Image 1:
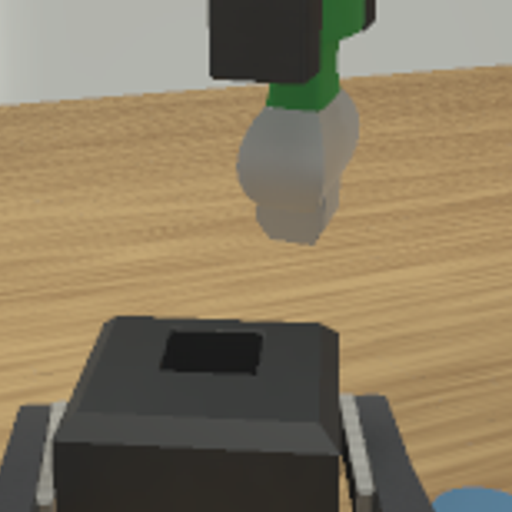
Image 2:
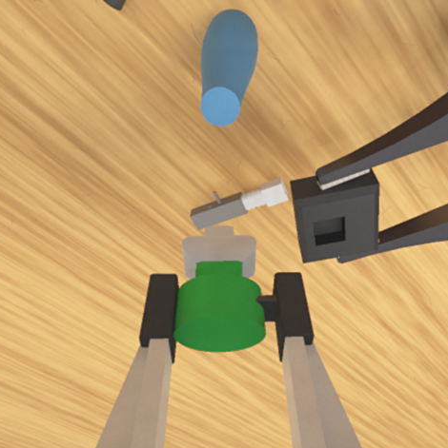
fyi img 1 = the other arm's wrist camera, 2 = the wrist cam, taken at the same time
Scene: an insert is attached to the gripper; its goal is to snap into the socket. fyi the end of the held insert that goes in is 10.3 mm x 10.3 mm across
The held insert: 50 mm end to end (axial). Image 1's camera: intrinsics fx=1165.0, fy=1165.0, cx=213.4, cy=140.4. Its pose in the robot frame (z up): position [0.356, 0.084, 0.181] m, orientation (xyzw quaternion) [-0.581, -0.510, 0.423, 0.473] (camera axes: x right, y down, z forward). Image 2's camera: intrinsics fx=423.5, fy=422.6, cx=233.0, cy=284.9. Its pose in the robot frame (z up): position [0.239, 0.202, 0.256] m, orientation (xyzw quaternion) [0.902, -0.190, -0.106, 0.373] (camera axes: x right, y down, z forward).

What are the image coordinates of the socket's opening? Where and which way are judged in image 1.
[212, 350]
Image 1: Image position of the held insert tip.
[297, 234]
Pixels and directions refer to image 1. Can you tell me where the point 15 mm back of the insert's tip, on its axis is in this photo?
[301, 141]
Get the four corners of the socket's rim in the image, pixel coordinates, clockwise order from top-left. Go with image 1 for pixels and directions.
[171, 328], [262, 332], [257, 374], [158, 370]
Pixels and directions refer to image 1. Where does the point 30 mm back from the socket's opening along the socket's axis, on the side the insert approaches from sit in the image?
[212, 109]
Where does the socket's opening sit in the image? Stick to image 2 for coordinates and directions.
[329, 231]
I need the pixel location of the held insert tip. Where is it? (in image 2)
[219, 233]
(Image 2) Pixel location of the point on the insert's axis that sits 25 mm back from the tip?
[219, 277]
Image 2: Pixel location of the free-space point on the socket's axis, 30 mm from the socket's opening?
[347, 287]
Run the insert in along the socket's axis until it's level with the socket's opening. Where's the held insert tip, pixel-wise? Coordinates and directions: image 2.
[219, 232]
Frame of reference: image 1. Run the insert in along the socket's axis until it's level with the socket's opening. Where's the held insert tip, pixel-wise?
[297, 236]
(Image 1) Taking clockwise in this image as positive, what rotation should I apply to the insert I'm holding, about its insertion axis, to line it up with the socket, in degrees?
-12°
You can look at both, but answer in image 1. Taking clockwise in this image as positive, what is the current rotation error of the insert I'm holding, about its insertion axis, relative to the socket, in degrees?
+12°
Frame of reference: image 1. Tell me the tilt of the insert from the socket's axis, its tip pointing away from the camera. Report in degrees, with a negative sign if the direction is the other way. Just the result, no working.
1
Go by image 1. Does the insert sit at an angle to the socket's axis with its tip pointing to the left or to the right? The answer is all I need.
left
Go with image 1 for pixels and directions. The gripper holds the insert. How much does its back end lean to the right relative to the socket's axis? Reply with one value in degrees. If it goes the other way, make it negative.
2
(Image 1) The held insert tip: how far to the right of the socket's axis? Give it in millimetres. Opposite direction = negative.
11.3
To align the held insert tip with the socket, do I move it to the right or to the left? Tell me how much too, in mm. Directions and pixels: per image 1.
11.3 mm left
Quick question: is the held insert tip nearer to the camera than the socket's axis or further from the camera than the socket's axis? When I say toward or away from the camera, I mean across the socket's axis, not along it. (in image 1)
further
